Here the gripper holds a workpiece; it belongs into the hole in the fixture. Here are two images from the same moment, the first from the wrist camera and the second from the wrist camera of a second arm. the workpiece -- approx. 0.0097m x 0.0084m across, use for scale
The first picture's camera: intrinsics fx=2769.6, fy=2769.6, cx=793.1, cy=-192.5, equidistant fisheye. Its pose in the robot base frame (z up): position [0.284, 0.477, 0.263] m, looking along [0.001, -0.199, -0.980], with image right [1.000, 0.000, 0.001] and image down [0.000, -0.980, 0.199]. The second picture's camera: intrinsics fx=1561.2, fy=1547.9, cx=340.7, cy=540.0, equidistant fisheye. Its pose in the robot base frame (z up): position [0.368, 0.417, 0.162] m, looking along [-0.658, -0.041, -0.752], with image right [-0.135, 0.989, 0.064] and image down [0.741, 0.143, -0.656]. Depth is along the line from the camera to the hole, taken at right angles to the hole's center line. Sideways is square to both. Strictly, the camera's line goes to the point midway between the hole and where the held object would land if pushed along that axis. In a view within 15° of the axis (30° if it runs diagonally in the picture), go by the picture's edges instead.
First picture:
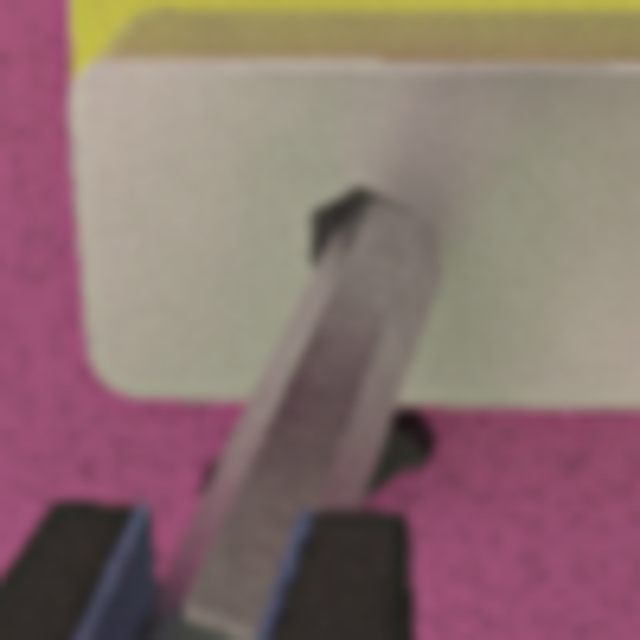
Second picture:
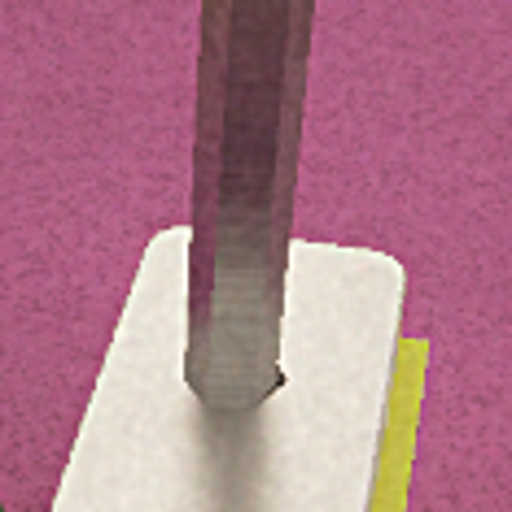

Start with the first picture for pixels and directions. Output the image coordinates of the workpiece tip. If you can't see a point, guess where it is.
(388, 253)

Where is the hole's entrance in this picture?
(363, 242)

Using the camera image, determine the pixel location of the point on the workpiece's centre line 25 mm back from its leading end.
(342, 360)

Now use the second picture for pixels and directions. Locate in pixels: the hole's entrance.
(240, 375)

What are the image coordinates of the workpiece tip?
(230, 385)

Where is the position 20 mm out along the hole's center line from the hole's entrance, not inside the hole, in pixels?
(245, 225)

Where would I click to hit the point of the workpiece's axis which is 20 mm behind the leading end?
(240, 236)

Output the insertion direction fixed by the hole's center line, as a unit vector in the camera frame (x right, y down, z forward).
[-0.06, 0.66, 0.75]

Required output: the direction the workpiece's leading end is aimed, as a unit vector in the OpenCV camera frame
[-0.10, 0.65, 0.75]

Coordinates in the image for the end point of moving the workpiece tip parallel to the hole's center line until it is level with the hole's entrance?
(230, 387)

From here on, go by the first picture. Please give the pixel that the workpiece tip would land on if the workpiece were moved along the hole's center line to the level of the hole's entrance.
(389, 251)

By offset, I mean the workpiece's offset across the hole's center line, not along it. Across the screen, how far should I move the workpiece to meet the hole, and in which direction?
2.3 mm to the left

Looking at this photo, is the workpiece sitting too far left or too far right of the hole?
It's sitting too far right.

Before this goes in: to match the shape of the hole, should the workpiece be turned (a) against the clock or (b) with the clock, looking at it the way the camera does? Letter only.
b

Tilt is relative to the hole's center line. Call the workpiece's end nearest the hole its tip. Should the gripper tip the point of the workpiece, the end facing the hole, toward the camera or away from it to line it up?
Toward the camera

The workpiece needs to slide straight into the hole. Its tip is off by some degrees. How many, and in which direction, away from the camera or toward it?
2 degrees, away from the camera.
